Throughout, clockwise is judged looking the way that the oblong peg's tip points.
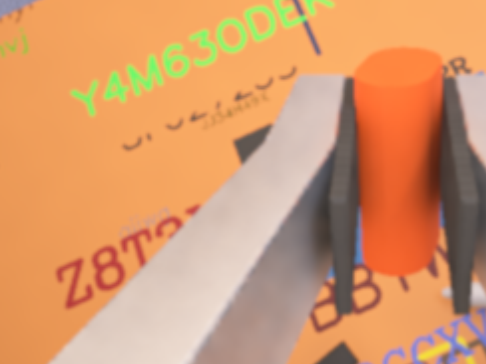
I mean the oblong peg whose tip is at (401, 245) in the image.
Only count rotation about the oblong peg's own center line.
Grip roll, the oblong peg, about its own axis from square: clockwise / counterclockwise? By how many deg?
18 deg clockwise
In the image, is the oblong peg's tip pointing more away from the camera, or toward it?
away
